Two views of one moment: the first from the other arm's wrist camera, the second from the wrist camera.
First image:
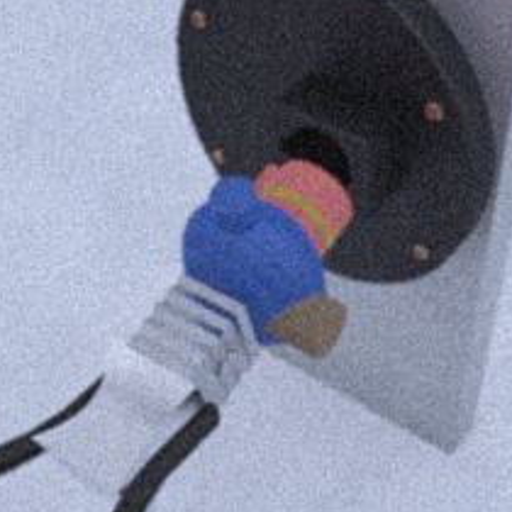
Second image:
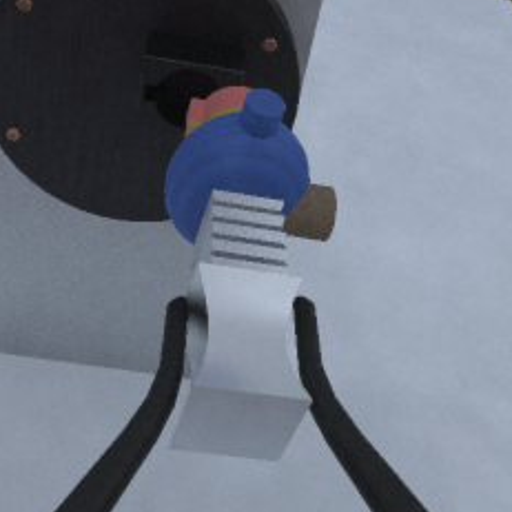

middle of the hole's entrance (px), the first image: (319, 161)
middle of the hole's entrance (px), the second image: (188, 99)
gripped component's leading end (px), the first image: (317, 191)
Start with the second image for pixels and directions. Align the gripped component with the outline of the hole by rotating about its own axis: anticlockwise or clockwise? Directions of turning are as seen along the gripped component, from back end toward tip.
anticlockwise
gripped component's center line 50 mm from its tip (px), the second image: (237, 260)
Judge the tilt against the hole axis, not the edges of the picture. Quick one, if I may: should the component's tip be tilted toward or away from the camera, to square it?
Away
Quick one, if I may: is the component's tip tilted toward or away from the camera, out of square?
Toward
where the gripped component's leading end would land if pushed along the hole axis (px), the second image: (236, 81)
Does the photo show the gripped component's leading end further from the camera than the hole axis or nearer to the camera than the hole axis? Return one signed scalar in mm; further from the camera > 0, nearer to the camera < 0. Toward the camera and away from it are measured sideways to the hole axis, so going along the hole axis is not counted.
-7.3
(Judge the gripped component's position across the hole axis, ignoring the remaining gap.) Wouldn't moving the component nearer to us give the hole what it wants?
No
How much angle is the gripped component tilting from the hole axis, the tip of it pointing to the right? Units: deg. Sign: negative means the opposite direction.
-1.4
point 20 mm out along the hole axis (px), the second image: (184, 132)
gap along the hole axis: 19.2 mm
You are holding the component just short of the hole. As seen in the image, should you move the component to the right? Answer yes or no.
No
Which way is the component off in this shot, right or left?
It's off to the right.
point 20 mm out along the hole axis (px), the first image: (274, 200)
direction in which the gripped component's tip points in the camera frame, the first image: [0.53, -0.78, 0.35]
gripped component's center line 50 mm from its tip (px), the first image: (198, 347)
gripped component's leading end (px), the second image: (236, 112)
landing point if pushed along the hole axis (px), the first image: (361, 152)
